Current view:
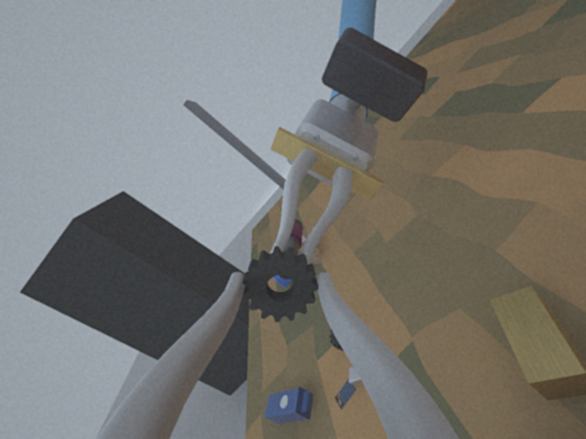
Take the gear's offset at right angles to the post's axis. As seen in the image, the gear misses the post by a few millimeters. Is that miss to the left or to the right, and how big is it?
To the left, 2.2 mm
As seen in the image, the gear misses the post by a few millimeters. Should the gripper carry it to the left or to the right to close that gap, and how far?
To the right, 2.2 mm
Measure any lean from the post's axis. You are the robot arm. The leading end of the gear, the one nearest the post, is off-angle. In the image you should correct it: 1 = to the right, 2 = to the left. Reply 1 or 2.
1
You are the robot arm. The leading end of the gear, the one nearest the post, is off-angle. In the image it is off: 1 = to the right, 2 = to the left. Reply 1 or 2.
2
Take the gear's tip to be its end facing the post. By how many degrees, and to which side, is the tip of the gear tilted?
5° to the left
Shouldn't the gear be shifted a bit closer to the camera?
Yes
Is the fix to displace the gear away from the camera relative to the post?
No
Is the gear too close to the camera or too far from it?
Too far
